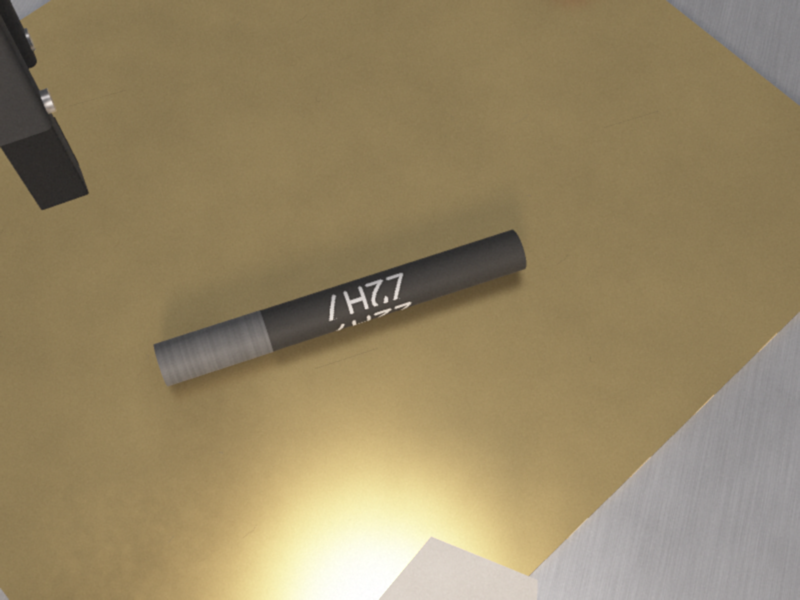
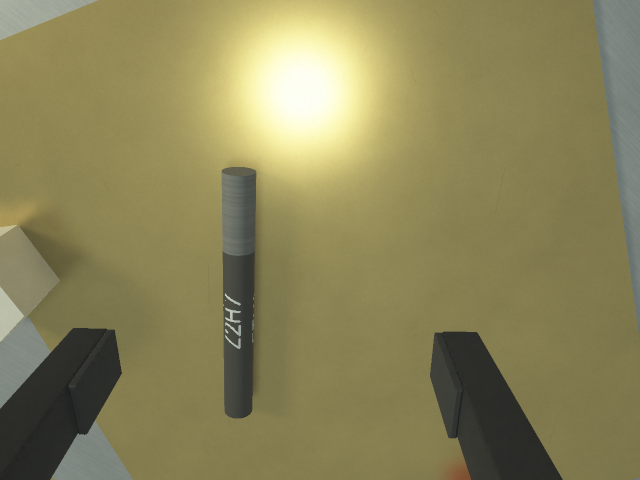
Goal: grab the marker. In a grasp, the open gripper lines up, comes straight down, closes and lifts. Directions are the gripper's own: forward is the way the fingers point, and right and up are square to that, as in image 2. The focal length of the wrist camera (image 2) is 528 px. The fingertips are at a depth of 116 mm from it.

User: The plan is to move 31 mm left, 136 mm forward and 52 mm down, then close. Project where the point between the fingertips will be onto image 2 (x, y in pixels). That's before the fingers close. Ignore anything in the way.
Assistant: (238, 281)

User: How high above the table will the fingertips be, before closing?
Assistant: 16 mm

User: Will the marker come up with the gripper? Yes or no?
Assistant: No
